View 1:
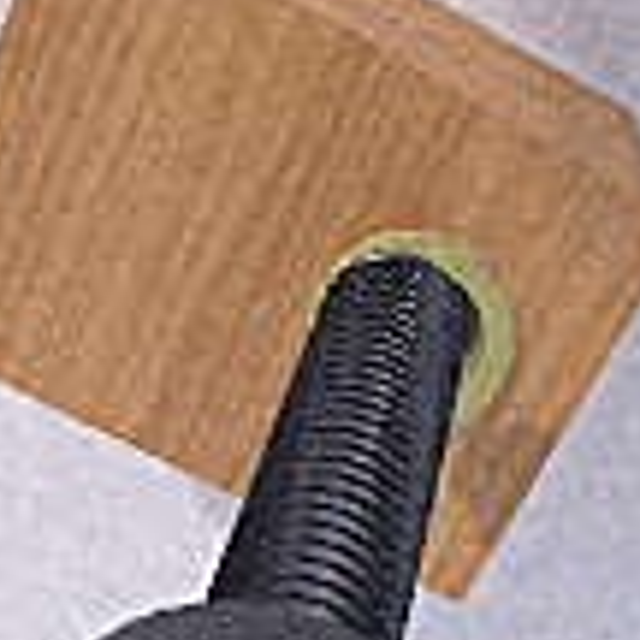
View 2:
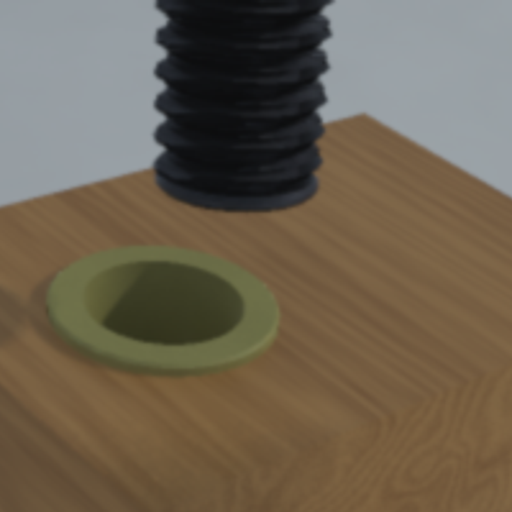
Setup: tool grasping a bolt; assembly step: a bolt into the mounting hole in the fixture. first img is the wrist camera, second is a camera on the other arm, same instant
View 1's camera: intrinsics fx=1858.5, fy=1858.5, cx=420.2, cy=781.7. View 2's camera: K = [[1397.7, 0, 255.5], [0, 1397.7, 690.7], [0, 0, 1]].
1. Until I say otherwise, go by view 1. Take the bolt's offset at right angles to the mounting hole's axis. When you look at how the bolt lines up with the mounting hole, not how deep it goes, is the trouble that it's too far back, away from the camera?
No
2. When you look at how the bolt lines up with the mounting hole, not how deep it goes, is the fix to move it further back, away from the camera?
Yes
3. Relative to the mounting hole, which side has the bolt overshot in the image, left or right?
Left
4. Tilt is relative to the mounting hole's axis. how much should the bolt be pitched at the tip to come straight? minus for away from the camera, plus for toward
-6°
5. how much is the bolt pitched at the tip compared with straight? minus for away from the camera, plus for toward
+6°
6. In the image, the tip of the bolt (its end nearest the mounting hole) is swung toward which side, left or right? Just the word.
right
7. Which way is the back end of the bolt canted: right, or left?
It's canted left.
